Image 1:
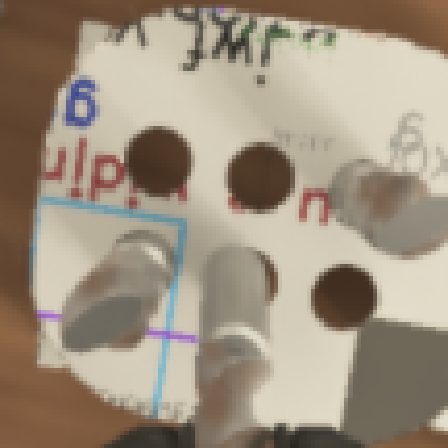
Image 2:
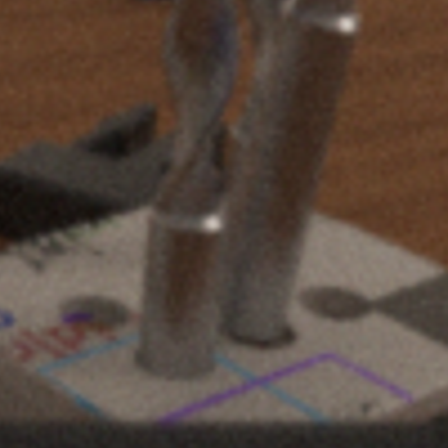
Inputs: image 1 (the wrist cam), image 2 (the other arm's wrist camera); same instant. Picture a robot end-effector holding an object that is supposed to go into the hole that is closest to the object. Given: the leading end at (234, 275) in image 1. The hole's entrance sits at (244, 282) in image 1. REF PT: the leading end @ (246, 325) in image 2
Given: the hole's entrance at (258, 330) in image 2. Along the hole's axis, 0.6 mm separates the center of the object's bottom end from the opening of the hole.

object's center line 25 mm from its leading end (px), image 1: (234, 337)
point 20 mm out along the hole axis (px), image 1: (244, 300)
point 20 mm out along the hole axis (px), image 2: (275, 136)
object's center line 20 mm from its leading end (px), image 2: (290, 142)
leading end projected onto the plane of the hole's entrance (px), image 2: (245, 331)
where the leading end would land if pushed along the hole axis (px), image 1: (234, 275)
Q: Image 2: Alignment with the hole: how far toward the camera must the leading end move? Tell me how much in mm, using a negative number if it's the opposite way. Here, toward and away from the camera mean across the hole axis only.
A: -0.5
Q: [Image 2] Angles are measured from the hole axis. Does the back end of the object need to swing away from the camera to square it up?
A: Yes
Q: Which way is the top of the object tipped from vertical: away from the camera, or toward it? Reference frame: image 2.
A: toward
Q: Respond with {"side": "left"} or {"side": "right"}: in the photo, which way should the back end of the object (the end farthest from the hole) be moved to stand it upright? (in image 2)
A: {"side": "left"}
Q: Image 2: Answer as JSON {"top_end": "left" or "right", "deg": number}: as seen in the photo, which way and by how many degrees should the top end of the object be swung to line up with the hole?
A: {"top_end": "left", "deg": 7.6}
